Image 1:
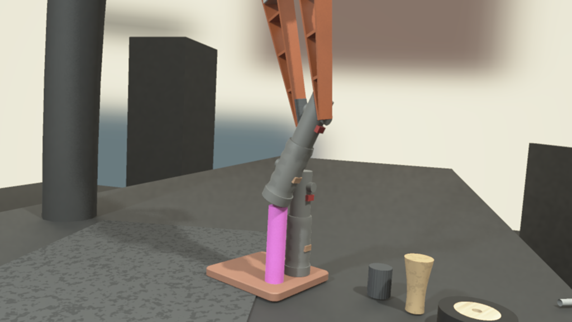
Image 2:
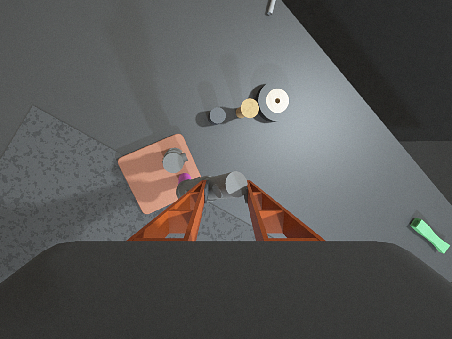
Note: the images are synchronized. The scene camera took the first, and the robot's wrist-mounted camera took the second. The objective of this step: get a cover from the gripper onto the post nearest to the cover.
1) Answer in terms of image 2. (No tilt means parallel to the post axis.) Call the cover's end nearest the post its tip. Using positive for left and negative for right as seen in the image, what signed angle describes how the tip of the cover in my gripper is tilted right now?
20°

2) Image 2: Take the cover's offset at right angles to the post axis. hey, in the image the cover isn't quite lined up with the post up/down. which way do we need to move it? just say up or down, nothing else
up

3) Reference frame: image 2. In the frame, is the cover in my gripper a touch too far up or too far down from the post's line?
down

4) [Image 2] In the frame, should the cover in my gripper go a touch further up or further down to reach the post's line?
up

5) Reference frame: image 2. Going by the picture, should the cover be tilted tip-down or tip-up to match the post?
tip-up

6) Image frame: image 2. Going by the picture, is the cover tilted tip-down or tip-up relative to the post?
tip-down

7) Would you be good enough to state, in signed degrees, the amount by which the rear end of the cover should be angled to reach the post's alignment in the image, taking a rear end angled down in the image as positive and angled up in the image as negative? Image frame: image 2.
+13°
